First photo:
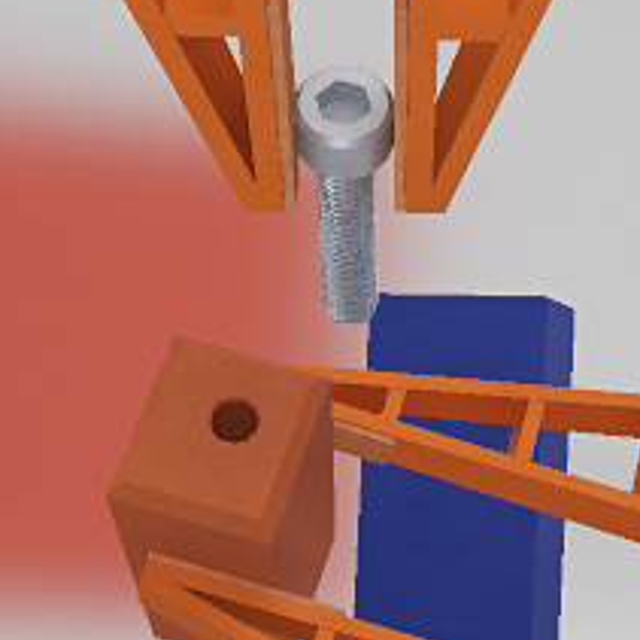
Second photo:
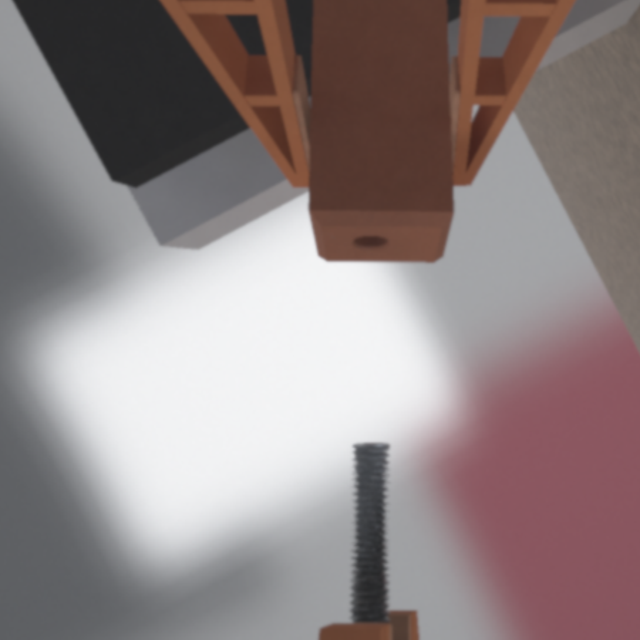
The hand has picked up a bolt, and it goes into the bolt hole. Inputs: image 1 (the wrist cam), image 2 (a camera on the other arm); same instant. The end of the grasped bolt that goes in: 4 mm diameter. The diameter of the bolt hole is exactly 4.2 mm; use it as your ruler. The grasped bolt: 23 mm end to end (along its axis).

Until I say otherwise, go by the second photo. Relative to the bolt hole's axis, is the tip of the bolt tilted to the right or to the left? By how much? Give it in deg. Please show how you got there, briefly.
Tip at (371, 444)
10 mm back along its center line: (370, 548)
If it were straight, that would be at (371, 548)
The difference has a component of 0.9 px to the left
At about 10.4 px/mm, that's 0.9 / 10.4 = 0.1 mm
Its back end leans asin(0.1 / 10) = 1° that way, so its tip points to the right
Final answer: right, 1°
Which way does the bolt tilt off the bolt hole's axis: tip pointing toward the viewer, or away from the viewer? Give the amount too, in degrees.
toward, 1°
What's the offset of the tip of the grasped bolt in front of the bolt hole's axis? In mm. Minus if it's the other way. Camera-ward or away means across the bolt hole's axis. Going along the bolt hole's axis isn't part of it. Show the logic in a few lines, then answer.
The second photo: tip at (371, 444), bolt hole at (371, 243)
The first photo: tip at (350, 304), bolt hole at (234, 419)
Let g be the gap along the axis, d the offset away from the second photo's camera, and s the offset to the right in the second photo
s ≈ 0.0 mm
In the second photo it looks 20.2 mm out along the axis: 0.93 g + 0.37 d = 20.2
In the first photo it looks 9.6 mm across the axis (right is positive): -0.89 d - 0.46 s = 9.6
Solving: g = 26.0 mm, d = -10.8 mm
Final answer: +10.8
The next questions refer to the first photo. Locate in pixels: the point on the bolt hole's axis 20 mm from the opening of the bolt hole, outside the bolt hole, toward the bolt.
(217, 305)
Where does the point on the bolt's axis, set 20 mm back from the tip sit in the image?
(344, 138)
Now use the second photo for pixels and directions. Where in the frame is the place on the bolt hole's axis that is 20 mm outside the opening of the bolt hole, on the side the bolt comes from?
(371, 402)
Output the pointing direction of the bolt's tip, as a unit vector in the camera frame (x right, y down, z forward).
[-0.03, -0.96, 0.28]
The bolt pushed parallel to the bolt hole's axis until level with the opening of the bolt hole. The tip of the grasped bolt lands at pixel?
(371, 207)
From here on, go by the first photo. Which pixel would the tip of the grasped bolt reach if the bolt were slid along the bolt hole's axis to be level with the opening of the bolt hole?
(351, 454)
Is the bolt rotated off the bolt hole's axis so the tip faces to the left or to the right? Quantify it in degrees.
right, 1°
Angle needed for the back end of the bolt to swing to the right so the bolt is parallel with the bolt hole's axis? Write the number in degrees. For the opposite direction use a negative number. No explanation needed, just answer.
+1
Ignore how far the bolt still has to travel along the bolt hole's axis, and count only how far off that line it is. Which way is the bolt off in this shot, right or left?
It's off to the right.
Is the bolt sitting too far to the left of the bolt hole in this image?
No
